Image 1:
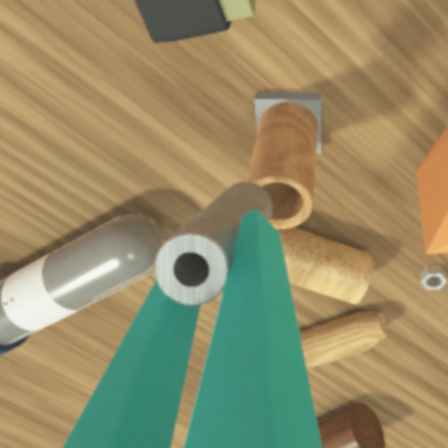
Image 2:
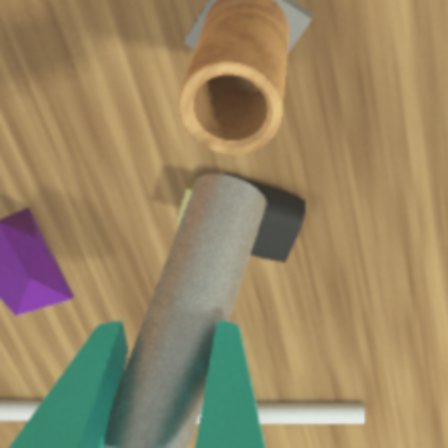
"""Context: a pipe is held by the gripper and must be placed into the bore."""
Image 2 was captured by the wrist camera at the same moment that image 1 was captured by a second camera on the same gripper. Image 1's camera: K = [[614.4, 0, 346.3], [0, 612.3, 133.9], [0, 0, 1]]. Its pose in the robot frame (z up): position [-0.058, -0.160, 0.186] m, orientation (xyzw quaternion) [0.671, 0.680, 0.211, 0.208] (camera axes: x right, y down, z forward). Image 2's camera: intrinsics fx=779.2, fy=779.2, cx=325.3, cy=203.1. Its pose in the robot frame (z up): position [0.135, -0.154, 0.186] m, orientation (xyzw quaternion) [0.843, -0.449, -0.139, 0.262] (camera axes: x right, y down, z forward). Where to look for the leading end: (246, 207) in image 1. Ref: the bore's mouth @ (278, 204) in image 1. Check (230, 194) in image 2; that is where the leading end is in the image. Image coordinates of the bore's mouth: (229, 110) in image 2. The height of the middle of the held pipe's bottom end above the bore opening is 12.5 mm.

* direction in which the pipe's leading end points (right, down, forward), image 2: [0.23, -0.84, 0.49]
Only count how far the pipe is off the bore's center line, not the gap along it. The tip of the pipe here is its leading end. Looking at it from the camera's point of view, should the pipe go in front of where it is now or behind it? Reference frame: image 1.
behind
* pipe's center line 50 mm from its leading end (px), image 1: (194, 265)
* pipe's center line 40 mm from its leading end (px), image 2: (162, 390)
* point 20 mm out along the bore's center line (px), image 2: (218, 163)
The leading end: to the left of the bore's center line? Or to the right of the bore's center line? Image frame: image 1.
left
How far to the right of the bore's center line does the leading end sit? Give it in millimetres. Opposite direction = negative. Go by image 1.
-8.8
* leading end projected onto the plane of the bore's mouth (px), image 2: (236, 161)
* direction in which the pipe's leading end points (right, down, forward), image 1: [0.04, -0.11, 0.99]
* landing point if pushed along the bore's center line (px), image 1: (251, 178)
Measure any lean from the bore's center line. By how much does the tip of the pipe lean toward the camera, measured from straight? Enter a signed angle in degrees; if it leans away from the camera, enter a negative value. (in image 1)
-28°
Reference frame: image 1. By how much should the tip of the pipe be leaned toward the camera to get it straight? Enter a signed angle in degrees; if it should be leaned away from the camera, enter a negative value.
28°
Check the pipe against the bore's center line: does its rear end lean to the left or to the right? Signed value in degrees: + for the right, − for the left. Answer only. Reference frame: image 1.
-8
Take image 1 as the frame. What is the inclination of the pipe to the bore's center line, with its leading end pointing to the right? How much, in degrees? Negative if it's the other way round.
8
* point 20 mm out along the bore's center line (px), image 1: (271, 252)
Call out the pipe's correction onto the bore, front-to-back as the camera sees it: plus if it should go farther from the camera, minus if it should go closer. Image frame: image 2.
-11.5 mm
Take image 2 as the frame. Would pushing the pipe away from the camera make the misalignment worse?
Yes
